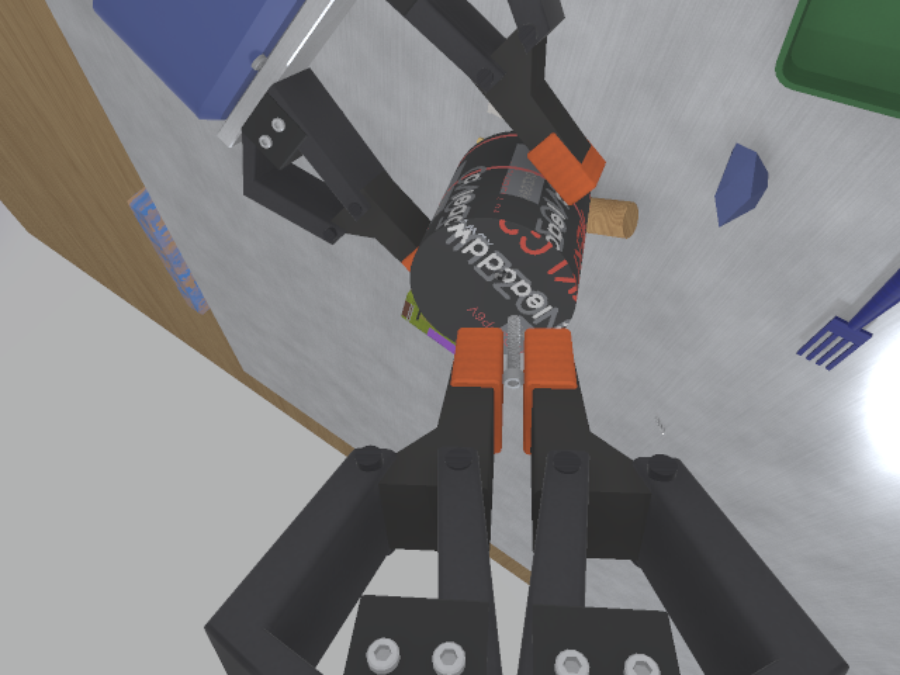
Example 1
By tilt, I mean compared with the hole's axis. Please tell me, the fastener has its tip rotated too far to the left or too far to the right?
Too far to the left.
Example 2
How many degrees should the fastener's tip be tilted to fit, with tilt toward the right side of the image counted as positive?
10°
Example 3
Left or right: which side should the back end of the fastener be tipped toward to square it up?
Left
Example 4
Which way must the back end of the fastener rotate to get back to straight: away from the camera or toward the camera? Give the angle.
Toward the camera, 9°
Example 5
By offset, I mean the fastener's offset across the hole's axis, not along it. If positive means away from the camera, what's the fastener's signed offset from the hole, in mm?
-4.8 mm
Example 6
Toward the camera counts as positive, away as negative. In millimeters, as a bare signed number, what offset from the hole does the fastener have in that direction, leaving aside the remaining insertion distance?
4.8
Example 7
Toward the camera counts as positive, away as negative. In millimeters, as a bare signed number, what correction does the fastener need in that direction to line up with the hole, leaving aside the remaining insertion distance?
-4.8
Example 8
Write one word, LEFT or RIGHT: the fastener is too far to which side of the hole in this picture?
RIGHT
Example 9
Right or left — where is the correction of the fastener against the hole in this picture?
Left
